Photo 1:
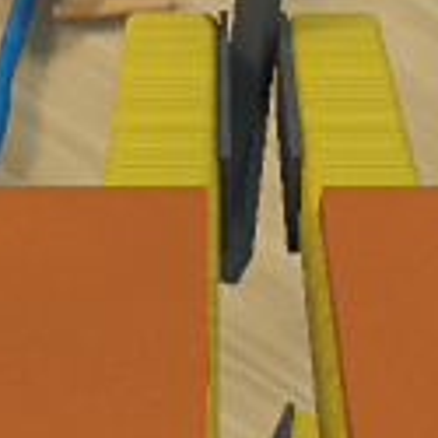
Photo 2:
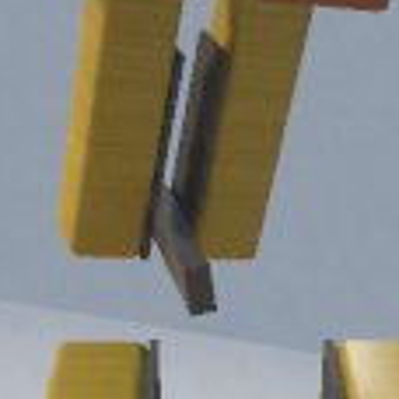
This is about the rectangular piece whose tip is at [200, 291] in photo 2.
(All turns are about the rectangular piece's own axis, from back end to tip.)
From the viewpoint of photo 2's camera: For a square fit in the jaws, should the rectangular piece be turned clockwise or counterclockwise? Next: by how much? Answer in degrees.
18° clockwise
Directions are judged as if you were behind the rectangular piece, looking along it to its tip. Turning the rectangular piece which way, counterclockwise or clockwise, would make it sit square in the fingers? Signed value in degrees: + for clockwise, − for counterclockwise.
-18
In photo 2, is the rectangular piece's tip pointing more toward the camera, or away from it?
toward
